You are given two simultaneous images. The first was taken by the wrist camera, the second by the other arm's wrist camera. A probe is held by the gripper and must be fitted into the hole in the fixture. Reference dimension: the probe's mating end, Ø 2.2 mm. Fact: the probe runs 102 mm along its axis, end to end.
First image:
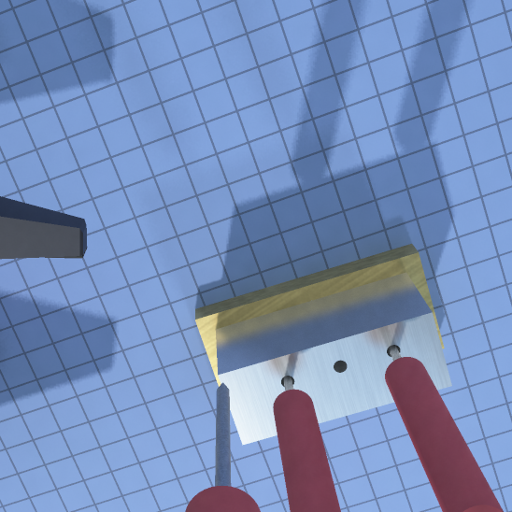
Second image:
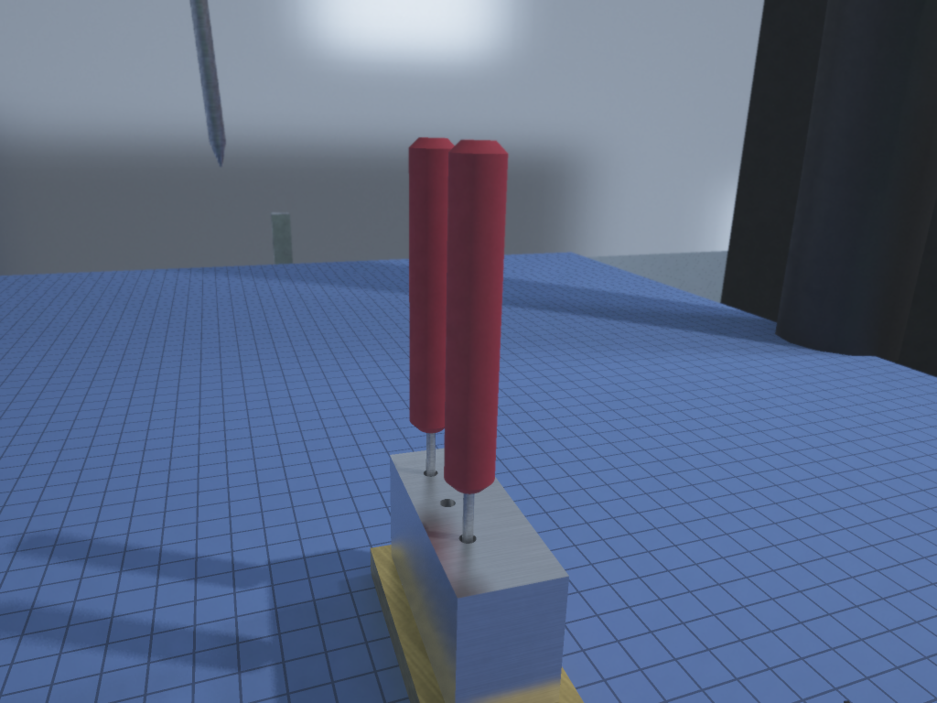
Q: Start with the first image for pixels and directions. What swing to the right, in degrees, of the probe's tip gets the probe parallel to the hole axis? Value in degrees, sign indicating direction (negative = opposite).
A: -1
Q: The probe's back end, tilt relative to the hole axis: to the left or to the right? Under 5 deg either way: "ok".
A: ok
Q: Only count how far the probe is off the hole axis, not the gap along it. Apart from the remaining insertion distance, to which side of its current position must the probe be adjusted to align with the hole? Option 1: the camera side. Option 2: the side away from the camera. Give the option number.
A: 2
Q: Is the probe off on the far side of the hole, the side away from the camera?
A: No
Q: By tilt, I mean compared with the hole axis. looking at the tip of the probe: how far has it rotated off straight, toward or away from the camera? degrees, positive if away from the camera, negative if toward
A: +3°
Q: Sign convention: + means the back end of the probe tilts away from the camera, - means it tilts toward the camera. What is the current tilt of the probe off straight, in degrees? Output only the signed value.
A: -3
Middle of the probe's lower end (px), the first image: [222, 383]
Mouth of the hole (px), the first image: [340, 366]
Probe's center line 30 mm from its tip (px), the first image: [223, 475]
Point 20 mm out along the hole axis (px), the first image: [353, 404]
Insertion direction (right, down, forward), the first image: [0.02, -0.31, 0.95]
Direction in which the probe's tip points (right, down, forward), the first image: [0.05, -0.27, 0.96]
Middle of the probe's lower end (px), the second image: [221, 166]
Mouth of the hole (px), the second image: [447, 503]
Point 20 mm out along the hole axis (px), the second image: [449, 418]
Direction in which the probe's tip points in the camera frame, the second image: [0.01, 0.94, 0.34]
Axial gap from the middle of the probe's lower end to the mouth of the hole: 71.1 mm
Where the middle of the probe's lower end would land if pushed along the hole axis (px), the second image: [259, 598]
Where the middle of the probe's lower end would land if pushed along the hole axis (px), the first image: [214, 249]
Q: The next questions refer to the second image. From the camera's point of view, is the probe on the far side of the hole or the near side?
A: The near side
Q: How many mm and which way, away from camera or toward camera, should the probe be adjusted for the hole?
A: 26.8 mm away from the camera.
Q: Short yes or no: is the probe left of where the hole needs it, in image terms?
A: Yes
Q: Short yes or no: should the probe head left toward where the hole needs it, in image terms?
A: No
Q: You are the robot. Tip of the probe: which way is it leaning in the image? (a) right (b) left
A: a
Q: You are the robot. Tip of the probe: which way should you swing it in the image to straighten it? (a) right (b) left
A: b
